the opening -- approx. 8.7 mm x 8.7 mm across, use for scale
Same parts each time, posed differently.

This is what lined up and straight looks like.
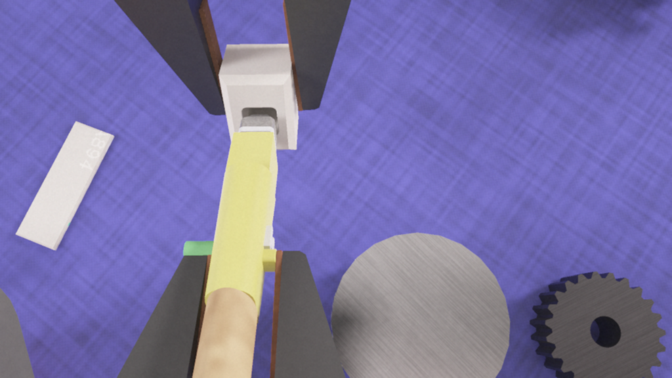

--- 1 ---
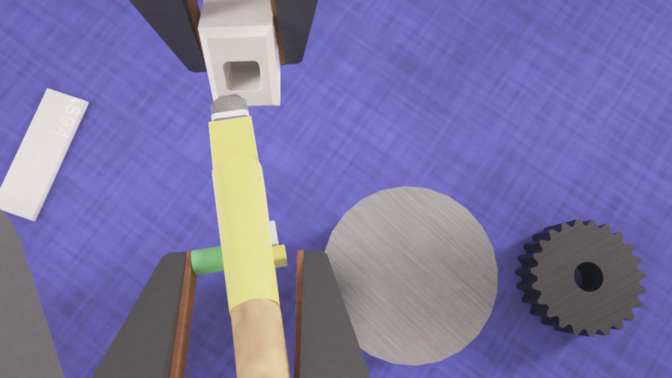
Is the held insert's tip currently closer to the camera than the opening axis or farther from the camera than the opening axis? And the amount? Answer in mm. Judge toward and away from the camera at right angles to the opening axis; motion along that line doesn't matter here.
3 mm farther

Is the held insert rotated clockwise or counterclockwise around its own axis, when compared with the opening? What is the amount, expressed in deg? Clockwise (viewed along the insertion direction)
0°

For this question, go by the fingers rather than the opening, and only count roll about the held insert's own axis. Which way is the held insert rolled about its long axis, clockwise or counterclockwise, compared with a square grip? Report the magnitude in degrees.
1° clockwise

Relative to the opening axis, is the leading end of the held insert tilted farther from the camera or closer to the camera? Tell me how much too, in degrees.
5° closer
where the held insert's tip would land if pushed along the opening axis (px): [231, 84]

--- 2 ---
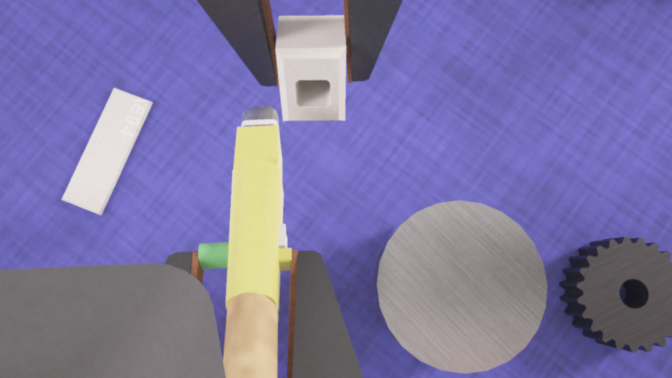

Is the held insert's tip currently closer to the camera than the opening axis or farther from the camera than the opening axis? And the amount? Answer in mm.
2 mm farther

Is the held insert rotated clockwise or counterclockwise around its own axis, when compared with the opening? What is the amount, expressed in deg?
0°

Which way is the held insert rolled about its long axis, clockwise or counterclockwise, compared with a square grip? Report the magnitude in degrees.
0°

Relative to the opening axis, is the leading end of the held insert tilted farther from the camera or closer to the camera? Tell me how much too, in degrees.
1° farther
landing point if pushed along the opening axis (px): [264, 94]

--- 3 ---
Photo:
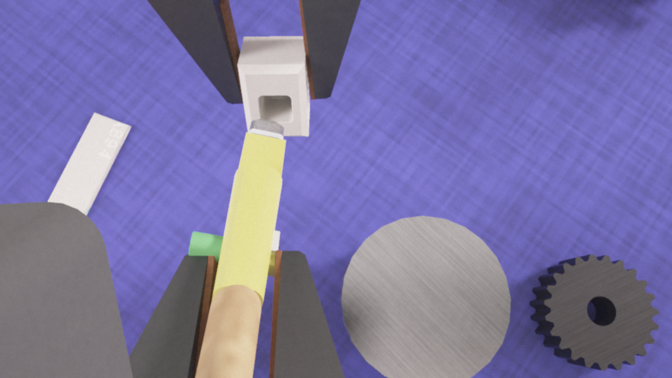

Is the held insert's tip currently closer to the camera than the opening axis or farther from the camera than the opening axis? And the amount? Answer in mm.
1 mm closer

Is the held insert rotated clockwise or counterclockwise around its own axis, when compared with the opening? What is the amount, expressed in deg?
15° clockwise

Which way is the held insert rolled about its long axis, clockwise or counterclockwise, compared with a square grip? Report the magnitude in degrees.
15° clockwise

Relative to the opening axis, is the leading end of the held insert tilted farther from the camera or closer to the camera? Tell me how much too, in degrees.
2° farther
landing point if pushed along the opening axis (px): [269, 106]

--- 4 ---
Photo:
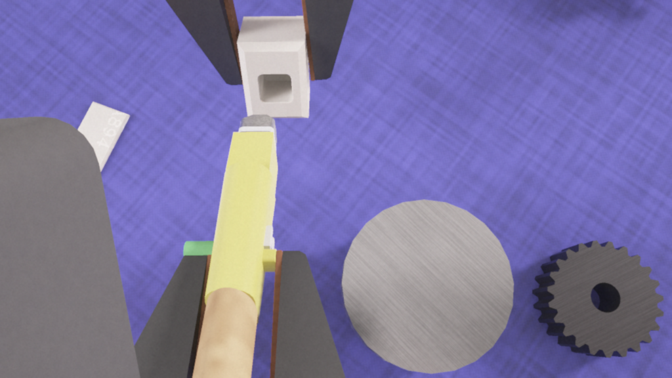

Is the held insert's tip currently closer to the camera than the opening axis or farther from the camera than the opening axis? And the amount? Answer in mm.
3 mm farther

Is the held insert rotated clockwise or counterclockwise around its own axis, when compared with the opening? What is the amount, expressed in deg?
0°

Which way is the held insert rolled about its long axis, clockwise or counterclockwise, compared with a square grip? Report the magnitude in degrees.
0°

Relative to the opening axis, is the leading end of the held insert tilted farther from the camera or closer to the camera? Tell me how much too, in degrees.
1° closer
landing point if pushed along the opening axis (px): [264, 95]

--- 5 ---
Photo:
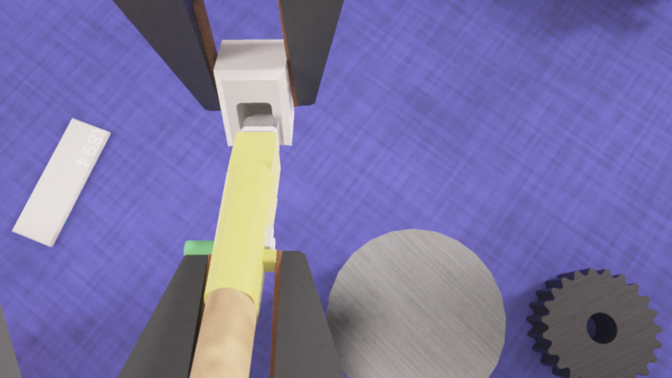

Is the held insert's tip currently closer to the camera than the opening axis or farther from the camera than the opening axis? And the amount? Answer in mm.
0 mm

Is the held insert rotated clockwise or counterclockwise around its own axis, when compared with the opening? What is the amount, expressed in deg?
0°

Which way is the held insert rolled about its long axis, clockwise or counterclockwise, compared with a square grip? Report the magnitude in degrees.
0°

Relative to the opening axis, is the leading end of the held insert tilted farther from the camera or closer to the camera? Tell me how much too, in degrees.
0°
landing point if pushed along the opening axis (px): [264, 120]
